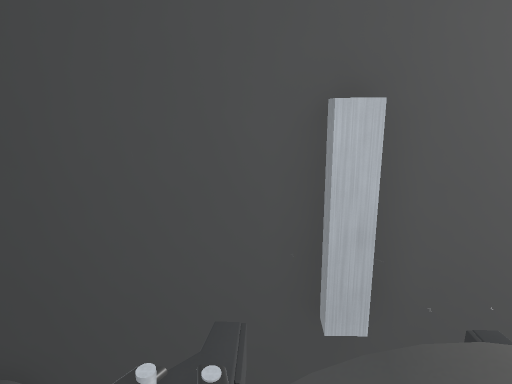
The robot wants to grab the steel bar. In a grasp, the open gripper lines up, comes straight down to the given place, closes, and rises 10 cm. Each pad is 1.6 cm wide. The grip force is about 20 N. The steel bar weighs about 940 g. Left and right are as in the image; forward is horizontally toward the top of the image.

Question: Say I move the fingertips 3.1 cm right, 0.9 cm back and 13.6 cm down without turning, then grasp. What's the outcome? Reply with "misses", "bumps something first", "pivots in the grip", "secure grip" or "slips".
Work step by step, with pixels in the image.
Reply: Open fingertips: [302, 223] and [394, 225]
Their height above the table: 1.3 cm
Way in: clear.
The fingers overlap it by 1.0 cm from their tips.
Width at the pads: 3.1 cm
Once gripped, the pads press on it head-on.
Weight: about 940 g
Center of mass: [348, 222], 0.1 cm horizontally from the middle of where it's gripped
The pads can hold that.
Answer: secure grip

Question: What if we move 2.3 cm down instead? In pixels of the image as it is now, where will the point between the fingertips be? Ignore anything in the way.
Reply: [337, 306]

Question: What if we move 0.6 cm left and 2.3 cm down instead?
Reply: [320, 305]

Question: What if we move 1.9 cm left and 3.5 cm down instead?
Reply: [282, 287]

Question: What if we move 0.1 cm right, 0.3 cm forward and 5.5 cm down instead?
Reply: [325, 259]

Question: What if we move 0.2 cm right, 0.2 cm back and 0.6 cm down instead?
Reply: [355, 341]
